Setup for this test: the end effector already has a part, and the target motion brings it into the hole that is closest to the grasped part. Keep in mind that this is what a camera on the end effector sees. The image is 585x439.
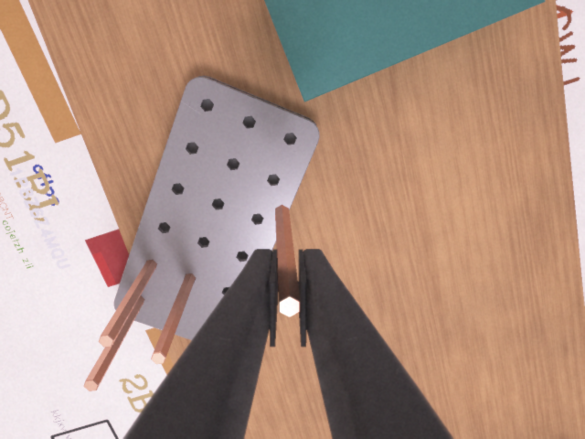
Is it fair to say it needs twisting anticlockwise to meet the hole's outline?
No
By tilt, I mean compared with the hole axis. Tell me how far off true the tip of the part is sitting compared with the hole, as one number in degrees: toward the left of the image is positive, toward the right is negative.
2°
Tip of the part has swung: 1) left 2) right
1
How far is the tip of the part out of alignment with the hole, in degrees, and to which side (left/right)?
2 degrees, left
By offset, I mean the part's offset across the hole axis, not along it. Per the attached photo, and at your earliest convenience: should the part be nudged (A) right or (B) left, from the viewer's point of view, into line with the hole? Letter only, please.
B
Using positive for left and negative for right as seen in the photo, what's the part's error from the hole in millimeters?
-4.6 mm
